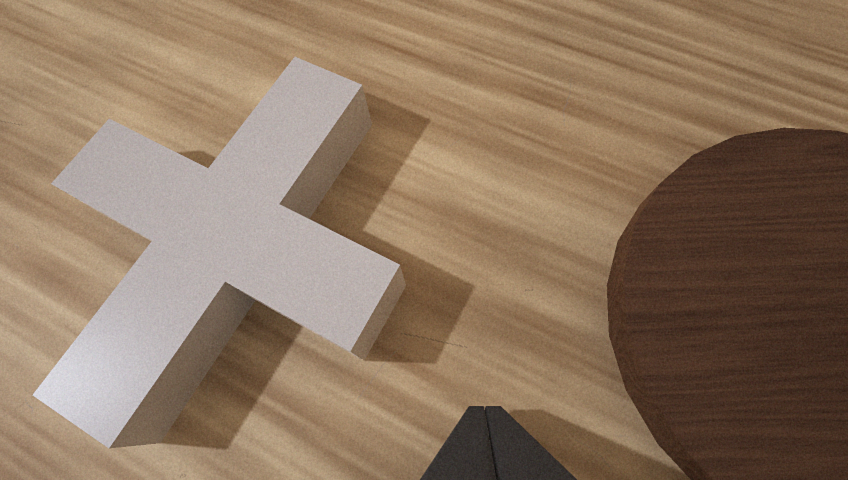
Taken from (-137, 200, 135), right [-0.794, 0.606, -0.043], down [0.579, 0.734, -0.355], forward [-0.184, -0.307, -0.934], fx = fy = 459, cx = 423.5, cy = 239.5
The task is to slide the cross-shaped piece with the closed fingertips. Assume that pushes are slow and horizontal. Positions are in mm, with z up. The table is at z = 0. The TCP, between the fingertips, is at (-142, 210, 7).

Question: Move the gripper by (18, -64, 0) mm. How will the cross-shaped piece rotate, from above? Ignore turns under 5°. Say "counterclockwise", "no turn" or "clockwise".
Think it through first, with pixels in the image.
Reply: The push goes from (484, 433) to (295, 284).
In the image, it goes mostly left.
The center of mass is at (232, 235). Projected to the push's height, it's at (237, 240).
The push's line passes through the center of mass.
Pushing left, through the center of mass, slides it with almost no turn.
Answer: no turn
